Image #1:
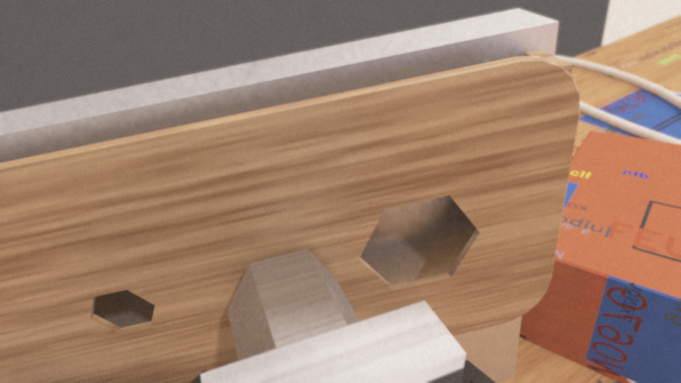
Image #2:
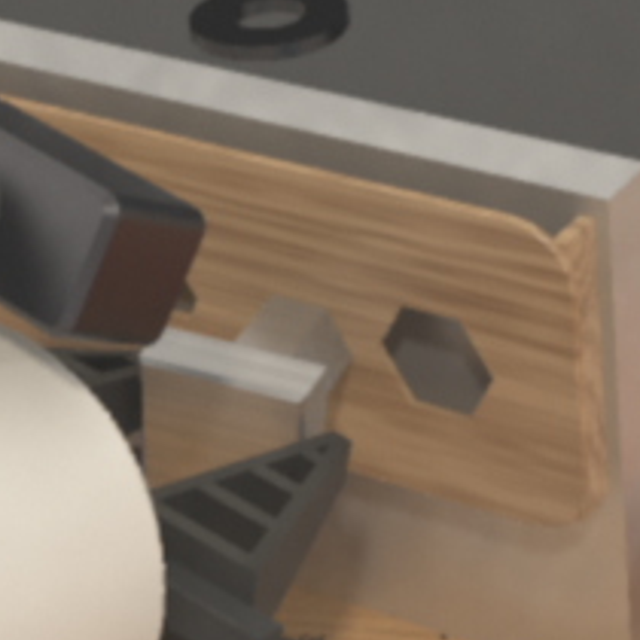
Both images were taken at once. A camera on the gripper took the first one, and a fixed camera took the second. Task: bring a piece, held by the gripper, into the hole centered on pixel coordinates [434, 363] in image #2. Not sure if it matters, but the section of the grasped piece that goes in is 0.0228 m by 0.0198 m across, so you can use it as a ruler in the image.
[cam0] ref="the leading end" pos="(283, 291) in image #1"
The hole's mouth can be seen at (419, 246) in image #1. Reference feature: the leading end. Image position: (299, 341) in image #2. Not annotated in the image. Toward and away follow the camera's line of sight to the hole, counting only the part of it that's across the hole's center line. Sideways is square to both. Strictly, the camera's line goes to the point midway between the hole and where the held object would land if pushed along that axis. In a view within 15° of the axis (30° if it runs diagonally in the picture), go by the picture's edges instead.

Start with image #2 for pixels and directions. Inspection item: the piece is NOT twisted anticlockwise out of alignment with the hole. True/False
True
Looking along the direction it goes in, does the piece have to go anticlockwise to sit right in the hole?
Yes
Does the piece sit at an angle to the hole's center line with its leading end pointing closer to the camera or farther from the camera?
Farther
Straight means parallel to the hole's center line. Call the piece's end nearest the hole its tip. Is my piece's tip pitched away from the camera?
Yes.
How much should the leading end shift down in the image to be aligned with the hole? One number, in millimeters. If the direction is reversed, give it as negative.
+20
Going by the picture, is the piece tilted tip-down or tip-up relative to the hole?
tip-up
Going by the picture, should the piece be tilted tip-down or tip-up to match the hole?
tip-down
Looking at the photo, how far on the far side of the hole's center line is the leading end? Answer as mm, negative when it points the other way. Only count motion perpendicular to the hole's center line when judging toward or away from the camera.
+22
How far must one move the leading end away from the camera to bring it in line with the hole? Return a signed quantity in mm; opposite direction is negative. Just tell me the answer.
-22
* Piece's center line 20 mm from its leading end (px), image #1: (313, 370)
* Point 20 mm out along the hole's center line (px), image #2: (376, 417)
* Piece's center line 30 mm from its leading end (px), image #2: (236, 426)
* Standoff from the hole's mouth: 3 mm
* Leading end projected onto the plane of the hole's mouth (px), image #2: (306, 335)
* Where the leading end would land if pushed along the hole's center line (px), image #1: (282, 283)
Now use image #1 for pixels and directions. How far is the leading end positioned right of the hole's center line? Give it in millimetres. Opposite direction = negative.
-30
